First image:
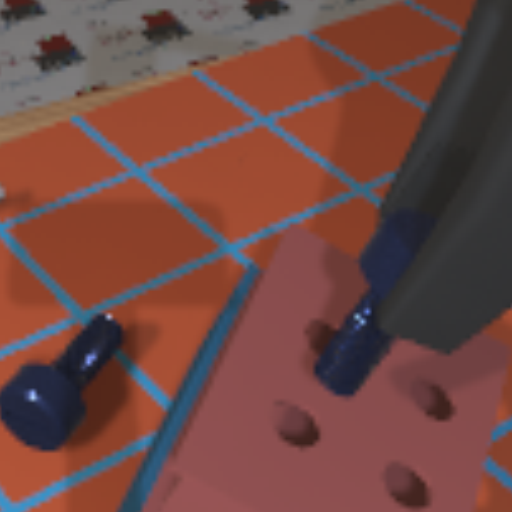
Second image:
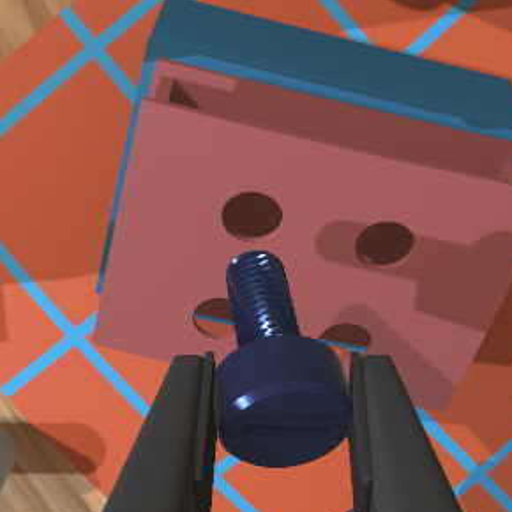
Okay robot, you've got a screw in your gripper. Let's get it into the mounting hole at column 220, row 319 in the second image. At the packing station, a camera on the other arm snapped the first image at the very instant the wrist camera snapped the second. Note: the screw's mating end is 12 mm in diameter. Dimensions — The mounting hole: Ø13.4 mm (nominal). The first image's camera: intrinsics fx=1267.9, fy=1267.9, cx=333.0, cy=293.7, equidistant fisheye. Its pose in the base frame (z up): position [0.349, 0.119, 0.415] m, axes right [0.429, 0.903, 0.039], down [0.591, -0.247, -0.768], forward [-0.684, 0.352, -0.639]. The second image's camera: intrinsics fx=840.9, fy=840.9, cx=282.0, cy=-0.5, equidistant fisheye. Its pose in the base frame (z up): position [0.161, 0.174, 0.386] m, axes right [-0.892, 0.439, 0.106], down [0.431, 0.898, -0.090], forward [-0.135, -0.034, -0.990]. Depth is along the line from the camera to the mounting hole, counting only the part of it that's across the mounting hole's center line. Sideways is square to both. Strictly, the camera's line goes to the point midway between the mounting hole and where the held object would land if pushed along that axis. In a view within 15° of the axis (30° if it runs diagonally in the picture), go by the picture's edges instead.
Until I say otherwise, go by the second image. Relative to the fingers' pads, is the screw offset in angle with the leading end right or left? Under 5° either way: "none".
left
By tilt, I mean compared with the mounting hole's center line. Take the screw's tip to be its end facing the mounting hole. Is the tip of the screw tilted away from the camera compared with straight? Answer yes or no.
no
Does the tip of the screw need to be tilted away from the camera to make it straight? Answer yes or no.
yes
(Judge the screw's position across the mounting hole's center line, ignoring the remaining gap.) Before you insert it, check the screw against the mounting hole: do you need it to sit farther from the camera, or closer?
Farther
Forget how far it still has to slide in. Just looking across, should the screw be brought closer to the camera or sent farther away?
farther away
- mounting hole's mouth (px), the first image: (408, 484)
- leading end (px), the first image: (335, 378)
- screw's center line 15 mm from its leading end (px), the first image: (369, 332)
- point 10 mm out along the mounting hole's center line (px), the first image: (429, 462)
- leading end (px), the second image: (254, 271)
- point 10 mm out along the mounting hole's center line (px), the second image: (218, 347)
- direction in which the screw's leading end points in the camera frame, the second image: [-0.16, -0.37, 0.92]
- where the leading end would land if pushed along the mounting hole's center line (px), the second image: (257, 223)
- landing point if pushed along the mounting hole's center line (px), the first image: (302, 421)
